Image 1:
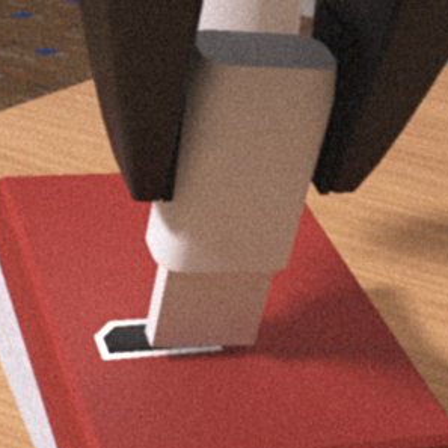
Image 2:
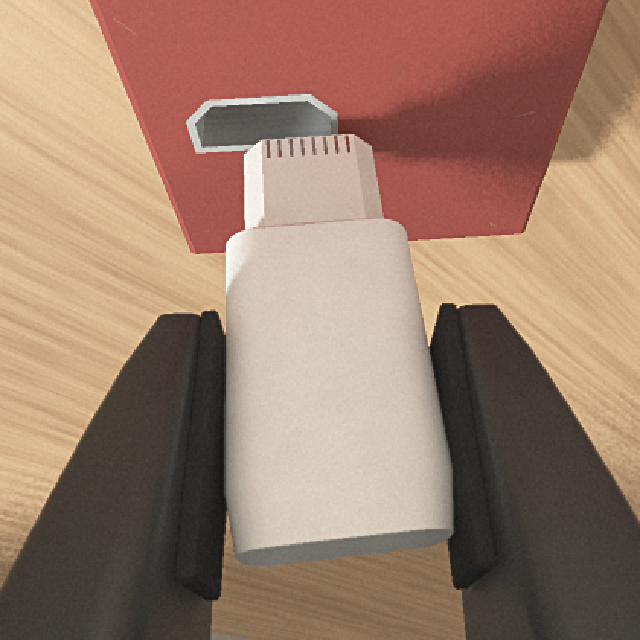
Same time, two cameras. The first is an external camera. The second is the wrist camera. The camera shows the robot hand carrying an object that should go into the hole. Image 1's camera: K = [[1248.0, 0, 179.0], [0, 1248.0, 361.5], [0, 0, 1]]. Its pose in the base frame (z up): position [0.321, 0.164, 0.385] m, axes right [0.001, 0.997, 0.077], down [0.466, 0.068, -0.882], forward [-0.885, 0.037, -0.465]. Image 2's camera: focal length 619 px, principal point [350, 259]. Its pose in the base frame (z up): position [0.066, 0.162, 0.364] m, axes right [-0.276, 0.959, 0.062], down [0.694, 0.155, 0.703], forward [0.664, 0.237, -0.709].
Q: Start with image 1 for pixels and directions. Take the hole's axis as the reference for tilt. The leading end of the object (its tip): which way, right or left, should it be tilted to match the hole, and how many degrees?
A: Right, 2°
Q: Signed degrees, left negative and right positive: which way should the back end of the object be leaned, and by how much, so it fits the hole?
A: -2°
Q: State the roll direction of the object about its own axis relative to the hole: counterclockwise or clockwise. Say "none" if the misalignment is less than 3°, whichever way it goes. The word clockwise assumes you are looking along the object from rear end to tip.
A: none
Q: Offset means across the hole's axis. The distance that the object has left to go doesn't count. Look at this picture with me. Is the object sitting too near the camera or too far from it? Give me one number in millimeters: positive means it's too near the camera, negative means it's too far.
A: +0.9 mm
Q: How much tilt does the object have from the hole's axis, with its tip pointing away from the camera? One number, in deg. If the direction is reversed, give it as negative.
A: 0
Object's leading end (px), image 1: [197, 333]
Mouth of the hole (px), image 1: [156, 336]
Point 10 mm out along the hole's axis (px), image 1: [163, 292]
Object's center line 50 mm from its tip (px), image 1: [257, 82]
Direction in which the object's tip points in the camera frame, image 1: [-0.18, 0.77, 0.61]
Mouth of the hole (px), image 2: [263, 124]
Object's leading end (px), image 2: [308, 152]
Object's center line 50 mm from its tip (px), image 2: [340, 492]
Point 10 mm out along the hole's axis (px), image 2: [262, 174]
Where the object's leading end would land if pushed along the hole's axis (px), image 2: [307, 139]
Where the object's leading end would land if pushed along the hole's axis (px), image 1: [195, 346]
